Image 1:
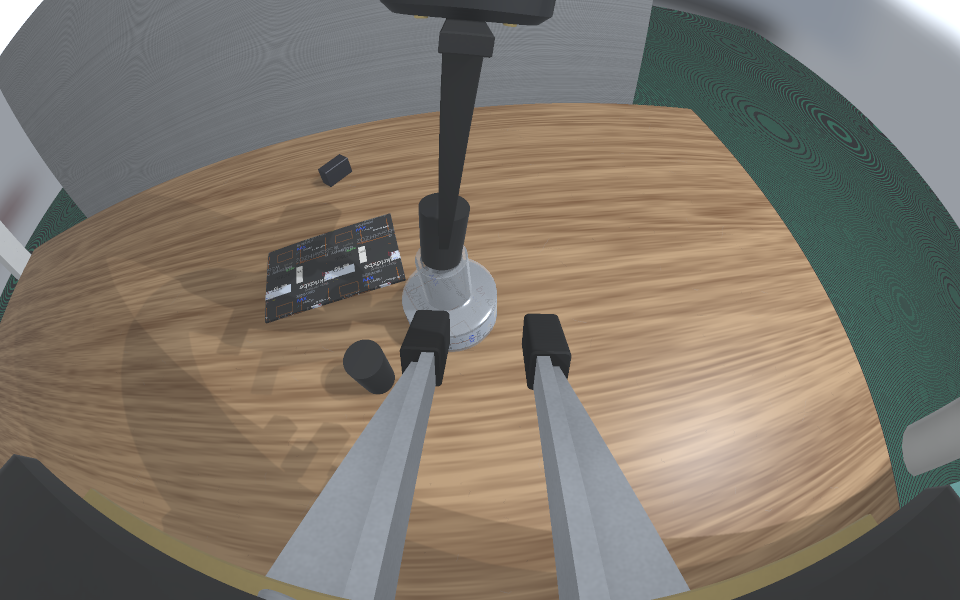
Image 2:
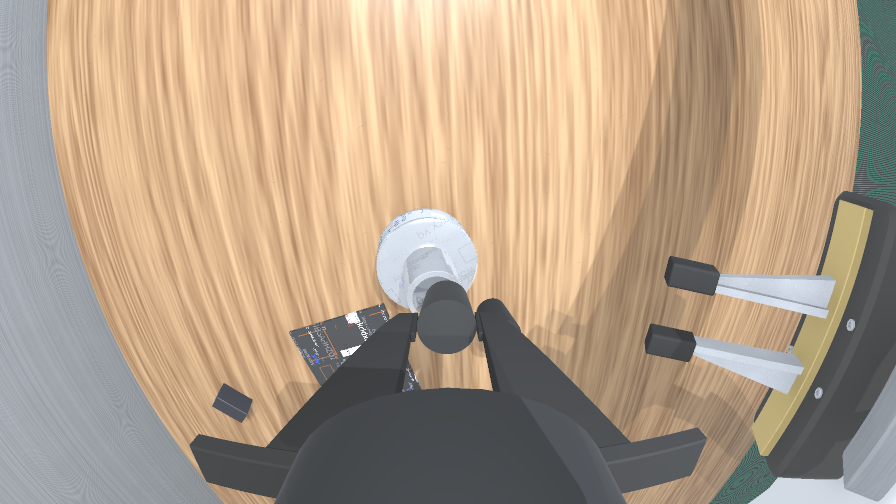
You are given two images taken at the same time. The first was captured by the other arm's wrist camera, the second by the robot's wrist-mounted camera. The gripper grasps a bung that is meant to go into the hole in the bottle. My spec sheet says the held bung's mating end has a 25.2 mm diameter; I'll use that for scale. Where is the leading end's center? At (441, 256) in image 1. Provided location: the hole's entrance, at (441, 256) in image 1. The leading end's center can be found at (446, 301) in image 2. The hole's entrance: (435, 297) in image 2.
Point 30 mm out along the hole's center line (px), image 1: (433, 221)

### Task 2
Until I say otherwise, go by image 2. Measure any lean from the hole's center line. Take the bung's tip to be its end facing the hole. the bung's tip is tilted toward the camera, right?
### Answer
no

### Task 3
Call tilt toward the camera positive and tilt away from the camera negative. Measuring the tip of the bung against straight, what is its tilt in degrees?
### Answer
-12°
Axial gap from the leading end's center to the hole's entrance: 0.0063 m
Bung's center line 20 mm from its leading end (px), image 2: (446, 315)
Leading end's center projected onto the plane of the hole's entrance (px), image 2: (444, 295)

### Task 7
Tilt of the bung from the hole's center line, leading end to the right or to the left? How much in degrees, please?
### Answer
Right, 6 degrees

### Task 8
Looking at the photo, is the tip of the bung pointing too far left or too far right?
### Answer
It's pointing too far right.
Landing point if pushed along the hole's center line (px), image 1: (442, 263)
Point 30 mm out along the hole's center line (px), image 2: (443, 327)
